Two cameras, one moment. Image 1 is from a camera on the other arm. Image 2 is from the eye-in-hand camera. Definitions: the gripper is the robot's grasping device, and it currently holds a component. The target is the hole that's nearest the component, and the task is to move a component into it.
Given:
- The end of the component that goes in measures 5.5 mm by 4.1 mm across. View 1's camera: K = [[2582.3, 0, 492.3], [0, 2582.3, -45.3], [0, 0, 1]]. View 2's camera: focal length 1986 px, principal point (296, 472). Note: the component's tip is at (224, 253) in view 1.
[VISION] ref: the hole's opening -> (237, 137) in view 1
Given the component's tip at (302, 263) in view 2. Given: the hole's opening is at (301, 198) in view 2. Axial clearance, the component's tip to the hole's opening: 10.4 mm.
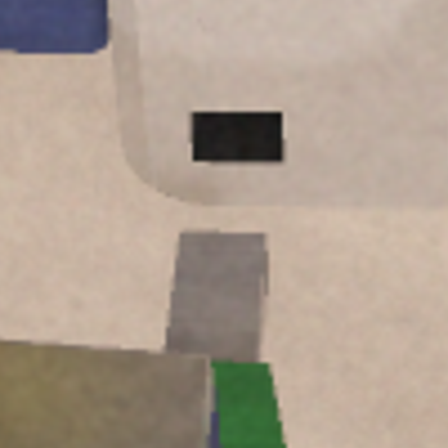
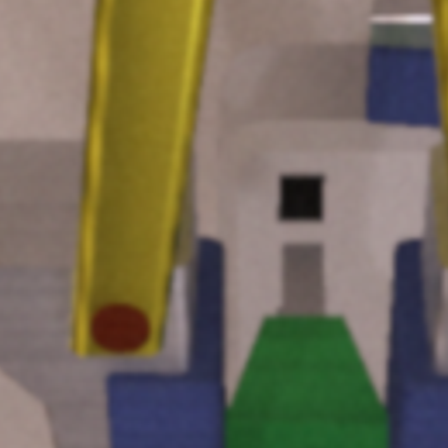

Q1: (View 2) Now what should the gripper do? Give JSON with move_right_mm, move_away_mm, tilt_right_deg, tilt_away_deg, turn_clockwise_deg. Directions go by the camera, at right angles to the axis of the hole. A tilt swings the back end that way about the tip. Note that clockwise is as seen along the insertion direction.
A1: {"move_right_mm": 0.0, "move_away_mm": 0.0, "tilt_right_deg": 0, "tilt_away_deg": 0, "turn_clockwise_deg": 0}
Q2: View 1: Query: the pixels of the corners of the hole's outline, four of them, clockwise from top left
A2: (189, 111), (282, 112), (284, 163), (192, 162)
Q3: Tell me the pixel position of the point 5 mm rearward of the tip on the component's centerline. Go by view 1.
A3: (218, 312)
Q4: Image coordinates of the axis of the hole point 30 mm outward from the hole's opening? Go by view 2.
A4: (304, 400)
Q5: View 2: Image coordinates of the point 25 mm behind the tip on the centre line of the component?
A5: (304, 441)
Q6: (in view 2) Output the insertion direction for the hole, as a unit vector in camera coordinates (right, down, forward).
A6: [-0.01, -0.71, 0.70]
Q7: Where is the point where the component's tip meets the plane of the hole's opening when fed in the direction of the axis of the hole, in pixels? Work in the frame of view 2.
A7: (301, 198)
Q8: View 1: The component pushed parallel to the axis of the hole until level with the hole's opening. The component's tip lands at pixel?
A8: (237, 137)
